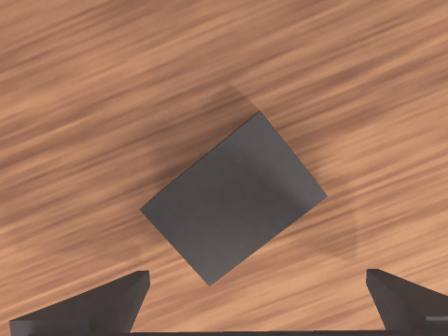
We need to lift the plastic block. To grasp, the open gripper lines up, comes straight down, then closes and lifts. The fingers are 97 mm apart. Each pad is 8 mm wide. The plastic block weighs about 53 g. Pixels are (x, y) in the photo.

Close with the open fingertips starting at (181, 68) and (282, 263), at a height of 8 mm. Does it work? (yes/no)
yes
